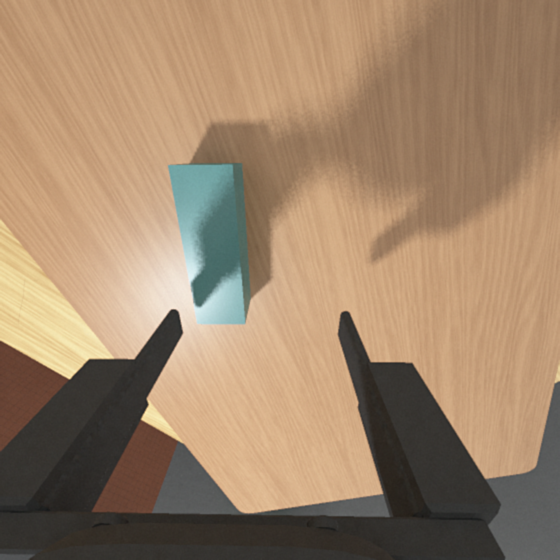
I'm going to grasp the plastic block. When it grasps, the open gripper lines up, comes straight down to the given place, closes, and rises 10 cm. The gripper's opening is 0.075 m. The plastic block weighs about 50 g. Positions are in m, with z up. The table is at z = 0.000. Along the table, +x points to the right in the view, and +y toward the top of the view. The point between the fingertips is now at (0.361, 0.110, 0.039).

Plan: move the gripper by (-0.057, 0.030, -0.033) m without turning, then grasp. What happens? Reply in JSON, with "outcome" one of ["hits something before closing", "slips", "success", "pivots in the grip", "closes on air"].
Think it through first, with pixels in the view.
Open fingertips: (90, 239) and (227, 240)
Their height above the table: 0.007 m
Way in: a finger hits the plastic block at (224, 266).
Answer: {"outcome": "hits something before closing"}
